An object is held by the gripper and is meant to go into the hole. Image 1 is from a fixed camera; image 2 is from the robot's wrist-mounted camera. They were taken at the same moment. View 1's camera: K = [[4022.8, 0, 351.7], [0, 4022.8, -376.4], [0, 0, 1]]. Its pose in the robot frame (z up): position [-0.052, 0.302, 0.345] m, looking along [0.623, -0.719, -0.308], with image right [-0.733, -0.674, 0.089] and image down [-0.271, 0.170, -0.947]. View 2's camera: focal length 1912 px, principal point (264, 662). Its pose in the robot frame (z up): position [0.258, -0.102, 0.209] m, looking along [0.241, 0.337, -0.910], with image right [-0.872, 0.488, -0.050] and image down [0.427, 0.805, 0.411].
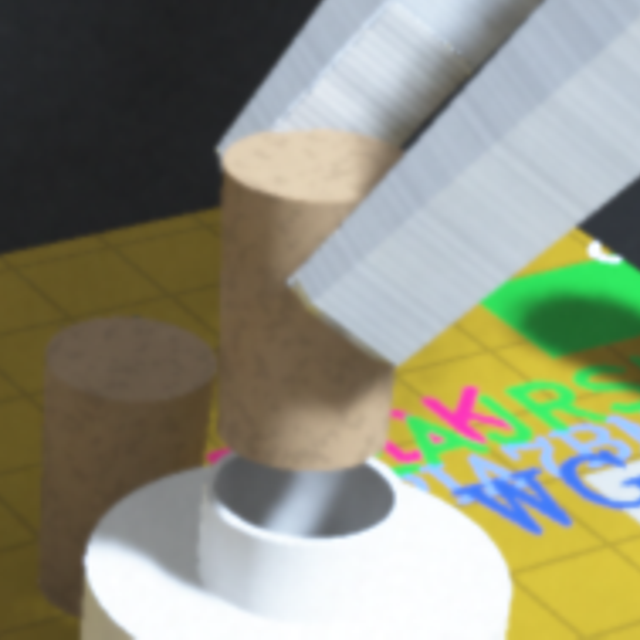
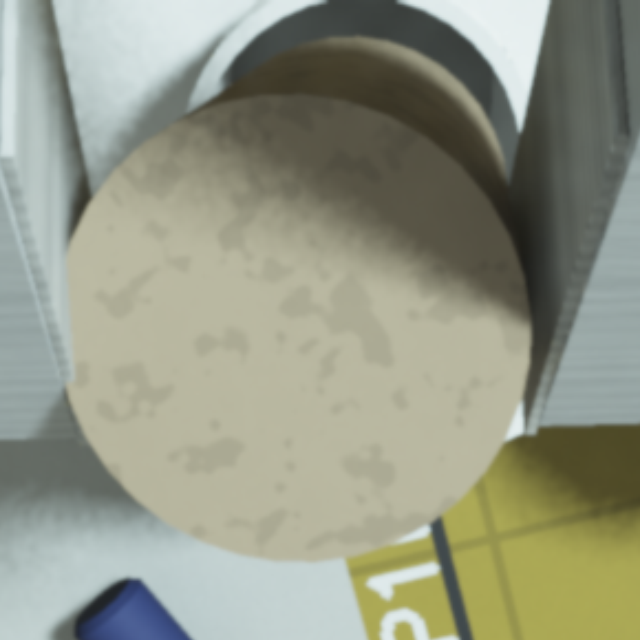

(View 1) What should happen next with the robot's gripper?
Tilt the object's rear end 3.8° towards the camera, pivoting on its tip. Shift the object 1 mm right. Then push it straight in.
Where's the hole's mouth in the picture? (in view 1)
(305, 491)
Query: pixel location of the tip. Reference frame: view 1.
(302, 432)
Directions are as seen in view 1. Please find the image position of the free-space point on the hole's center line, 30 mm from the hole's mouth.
(323, 299)
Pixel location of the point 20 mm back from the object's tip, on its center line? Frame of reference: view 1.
(311, 299)
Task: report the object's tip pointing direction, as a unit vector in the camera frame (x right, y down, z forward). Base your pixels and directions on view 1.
[-0.06, 0.97, 0.24]
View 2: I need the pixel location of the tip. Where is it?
(348, 202)
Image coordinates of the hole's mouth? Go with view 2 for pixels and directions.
(358, 168)
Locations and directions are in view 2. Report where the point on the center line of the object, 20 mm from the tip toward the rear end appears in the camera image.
(323, 261)
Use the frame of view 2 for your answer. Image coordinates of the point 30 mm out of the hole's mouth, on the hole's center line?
(355, 249)
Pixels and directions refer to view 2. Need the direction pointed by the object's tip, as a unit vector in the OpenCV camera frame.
[0.12, -0.41, 0.90]
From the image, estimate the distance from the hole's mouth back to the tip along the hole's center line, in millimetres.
9
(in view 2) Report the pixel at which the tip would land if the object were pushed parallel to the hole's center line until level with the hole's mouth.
(349, 180)
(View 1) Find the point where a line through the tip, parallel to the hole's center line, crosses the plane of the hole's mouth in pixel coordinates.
(297, 489)
